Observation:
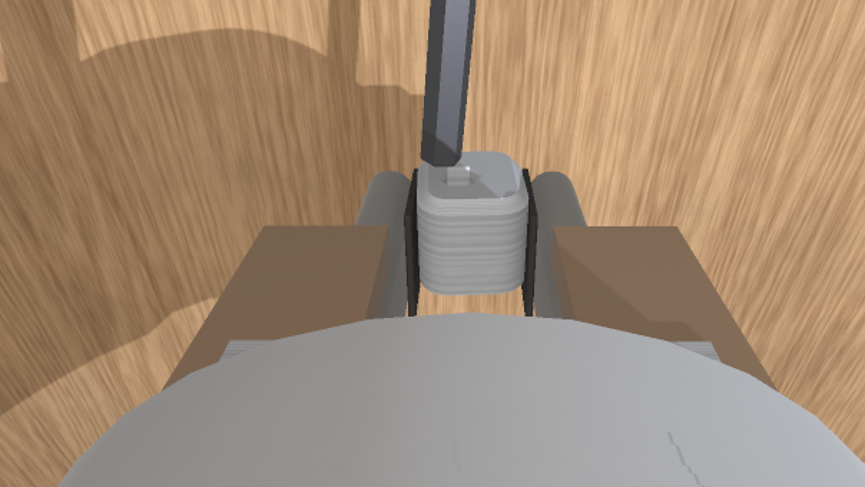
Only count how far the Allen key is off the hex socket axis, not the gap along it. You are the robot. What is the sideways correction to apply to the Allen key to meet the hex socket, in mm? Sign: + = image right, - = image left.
+3 mm

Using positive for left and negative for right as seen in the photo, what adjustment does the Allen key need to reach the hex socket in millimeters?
-3 mm

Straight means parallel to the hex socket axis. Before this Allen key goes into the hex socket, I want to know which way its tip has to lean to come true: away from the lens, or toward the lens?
Away from the lens

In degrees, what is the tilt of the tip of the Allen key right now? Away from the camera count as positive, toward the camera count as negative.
-2.6°

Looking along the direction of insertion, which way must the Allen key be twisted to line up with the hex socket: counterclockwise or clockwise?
clockwise

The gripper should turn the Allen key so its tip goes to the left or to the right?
So the tip goes to the right.

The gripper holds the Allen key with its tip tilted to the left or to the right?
The tip is tilted to the left.
